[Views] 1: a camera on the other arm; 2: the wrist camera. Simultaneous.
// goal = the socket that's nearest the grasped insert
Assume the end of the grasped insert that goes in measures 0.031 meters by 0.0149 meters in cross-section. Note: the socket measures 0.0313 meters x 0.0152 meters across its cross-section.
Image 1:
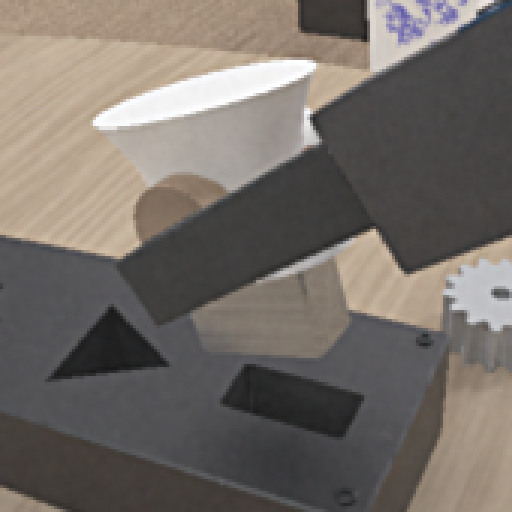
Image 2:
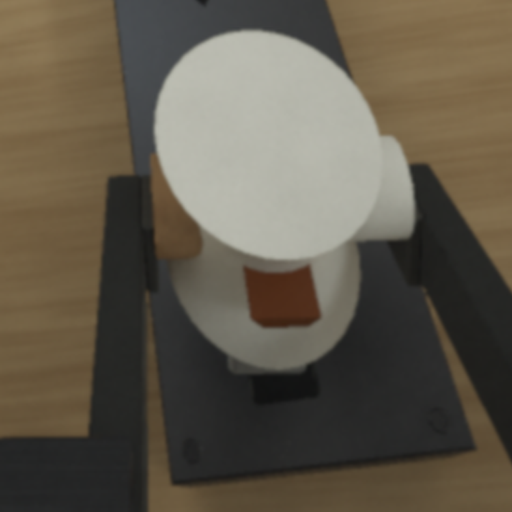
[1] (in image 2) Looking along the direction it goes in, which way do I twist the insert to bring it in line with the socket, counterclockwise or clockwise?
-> Twist it 3.8° counterclockwise.
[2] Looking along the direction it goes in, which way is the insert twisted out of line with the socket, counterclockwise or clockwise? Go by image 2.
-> It's twisted 3.8° clockwise out of line.
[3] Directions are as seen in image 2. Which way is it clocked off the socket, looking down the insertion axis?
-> Clockwise
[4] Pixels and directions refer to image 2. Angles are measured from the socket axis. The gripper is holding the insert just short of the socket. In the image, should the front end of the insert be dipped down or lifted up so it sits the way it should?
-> up
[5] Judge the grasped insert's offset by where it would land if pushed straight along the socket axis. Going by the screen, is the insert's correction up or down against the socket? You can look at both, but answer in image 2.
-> The correction is down on the screen.
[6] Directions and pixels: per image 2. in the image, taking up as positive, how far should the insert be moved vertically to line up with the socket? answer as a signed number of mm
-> -1.3 mm
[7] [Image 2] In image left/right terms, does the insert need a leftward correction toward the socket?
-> No
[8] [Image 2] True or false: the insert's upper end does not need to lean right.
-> true
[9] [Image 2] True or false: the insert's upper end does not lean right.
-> false
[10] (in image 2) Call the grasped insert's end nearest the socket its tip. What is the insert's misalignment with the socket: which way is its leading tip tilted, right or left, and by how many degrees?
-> Left, 6.2 degrees
